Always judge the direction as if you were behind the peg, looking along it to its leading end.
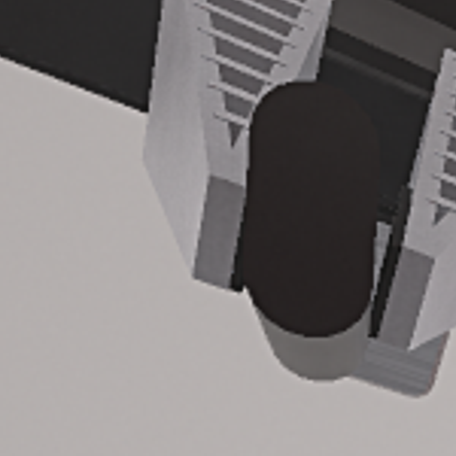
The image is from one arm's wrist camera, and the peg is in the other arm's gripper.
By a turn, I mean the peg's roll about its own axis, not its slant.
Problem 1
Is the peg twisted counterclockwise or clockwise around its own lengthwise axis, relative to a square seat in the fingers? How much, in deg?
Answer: 10.6 deg clockwise
